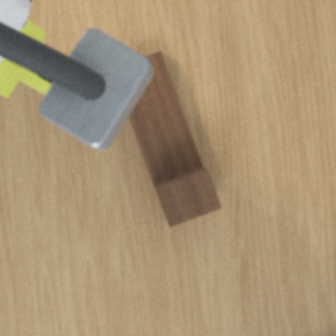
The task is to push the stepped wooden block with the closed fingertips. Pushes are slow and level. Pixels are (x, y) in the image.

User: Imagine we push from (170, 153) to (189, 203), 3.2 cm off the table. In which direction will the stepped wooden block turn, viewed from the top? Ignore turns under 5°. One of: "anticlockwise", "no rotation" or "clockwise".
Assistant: no rotation
